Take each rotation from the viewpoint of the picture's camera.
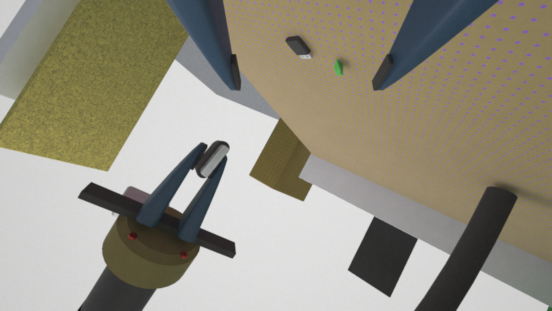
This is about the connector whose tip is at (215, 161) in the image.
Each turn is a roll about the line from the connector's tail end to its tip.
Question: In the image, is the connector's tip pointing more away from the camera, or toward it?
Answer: Toward

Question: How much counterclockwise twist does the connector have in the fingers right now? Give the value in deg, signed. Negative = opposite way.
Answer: -9
